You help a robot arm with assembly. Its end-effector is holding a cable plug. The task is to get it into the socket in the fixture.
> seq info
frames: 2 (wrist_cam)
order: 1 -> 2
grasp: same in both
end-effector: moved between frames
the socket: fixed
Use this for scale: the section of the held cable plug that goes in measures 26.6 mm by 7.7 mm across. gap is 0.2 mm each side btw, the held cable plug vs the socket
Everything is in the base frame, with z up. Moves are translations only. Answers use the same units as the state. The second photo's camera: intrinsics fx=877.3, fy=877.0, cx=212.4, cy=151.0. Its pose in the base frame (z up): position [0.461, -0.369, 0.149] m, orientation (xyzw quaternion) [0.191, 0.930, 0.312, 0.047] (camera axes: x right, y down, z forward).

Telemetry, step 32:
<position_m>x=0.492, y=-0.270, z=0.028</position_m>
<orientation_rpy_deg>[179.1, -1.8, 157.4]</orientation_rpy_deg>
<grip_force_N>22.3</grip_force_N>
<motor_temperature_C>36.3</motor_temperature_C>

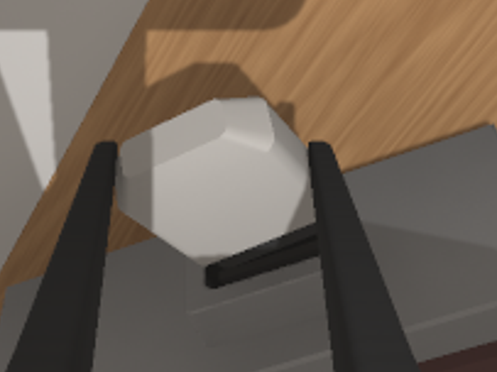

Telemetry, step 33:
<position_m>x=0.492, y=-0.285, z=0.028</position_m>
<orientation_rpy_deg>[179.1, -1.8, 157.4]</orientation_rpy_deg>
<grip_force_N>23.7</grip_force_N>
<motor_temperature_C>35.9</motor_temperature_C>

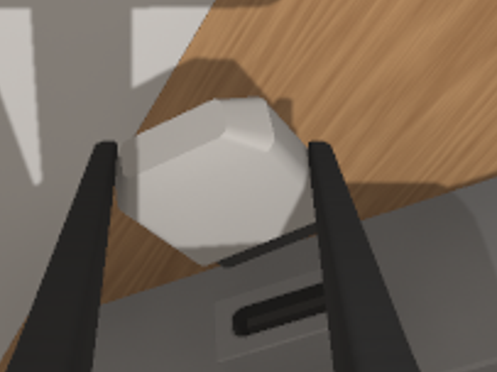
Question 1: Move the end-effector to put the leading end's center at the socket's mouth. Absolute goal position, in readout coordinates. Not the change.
x=0.496, y=-0.265, z=0.029

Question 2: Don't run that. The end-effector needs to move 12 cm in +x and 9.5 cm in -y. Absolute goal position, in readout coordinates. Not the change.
x=0.612, y=-0.380, z=0.028
